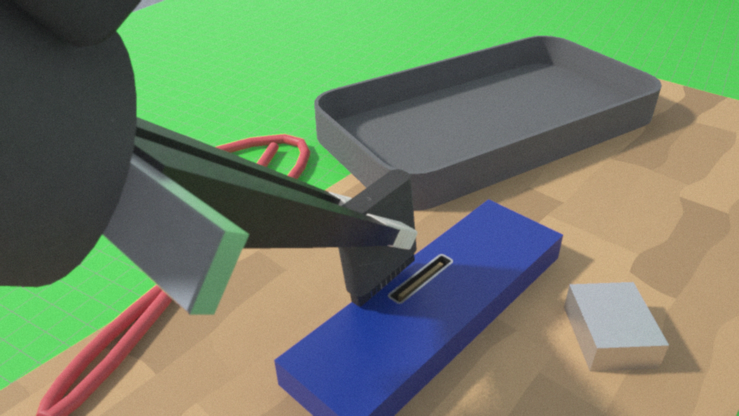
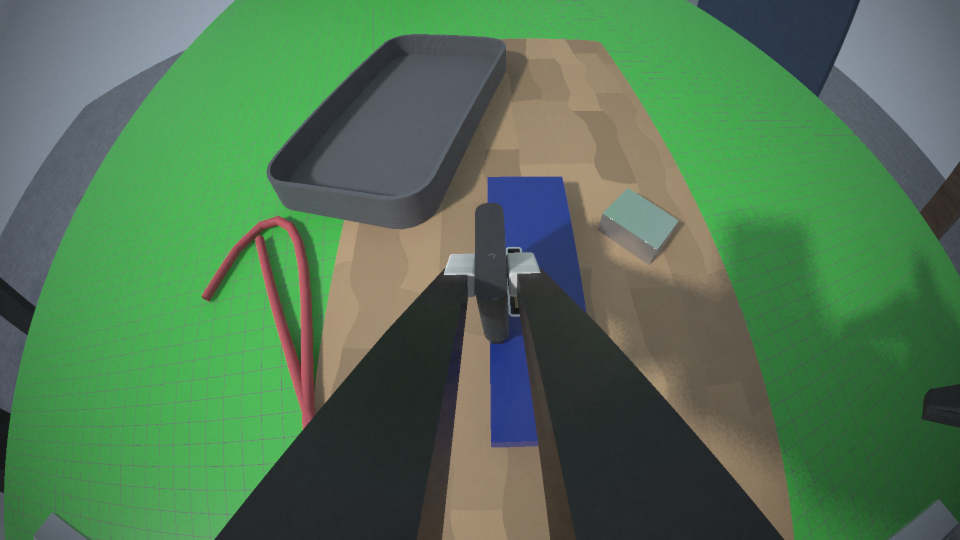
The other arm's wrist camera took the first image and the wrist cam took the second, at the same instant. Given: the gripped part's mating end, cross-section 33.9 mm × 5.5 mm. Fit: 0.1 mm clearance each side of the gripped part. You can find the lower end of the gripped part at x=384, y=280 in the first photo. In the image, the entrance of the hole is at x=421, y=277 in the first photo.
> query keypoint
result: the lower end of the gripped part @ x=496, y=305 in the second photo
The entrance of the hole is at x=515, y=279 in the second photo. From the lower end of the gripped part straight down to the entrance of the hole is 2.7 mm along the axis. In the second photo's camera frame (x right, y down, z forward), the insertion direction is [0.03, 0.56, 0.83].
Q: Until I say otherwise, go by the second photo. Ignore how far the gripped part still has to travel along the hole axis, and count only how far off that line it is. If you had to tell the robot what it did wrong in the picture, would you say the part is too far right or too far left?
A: I'd say it's too far left.

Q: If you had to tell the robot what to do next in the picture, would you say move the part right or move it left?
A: I'd say move it right.

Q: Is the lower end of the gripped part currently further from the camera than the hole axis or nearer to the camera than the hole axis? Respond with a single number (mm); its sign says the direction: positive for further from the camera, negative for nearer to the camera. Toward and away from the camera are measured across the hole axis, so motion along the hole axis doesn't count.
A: -14.4

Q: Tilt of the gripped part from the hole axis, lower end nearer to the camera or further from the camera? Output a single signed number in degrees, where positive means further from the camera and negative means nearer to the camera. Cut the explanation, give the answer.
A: 5

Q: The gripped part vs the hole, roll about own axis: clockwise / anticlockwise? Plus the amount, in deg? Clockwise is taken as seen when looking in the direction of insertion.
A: 0°

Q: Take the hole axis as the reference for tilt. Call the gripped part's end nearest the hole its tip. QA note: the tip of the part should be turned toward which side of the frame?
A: Left

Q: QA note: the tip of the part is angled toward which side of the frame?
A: Right
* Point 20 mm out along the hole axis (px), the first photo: x=423, y=240
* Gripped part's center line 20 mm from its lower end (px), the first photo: x=379, y=244
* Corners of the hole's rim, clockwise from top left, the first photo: x=389, y=295, x=441, y=254, x=451, y=260, x=399, y=302
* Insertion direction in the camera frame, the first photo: [0.01, 0.80, 0.60]
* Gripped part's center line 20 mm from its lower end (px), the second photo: x=494, y=283
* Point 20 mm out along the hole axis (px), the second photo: x=517, y=252
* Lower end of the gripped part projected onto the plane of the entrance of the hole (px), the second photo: x=496, y=308
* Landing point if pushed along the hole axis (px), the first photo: x=384, y=285

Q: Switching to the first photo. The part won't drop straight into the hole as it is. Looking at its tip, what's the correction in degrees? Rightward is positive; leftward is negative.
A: -5°
